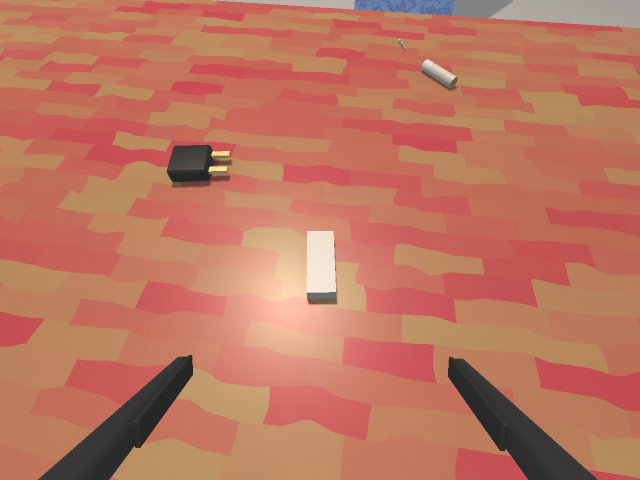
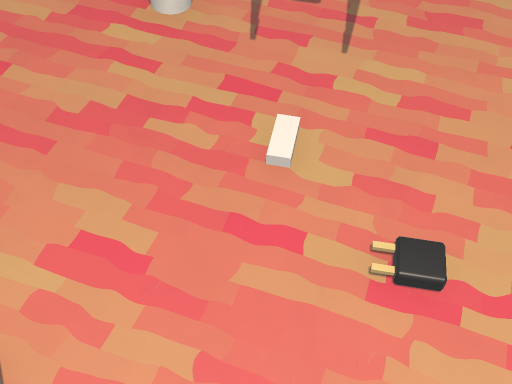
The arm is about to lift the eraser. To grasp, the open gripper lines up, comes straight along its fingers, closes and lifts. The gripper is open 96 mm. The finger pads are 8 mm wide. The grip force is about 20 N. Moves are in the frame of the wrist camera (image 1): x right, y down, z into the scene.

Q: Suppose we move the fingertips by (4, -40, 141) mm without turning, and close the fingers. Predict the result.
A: The fingers miss it, and close on air.

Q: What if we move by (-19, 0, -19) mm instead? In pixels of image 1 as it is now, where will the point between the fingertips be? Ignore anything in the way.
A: (260, 388)
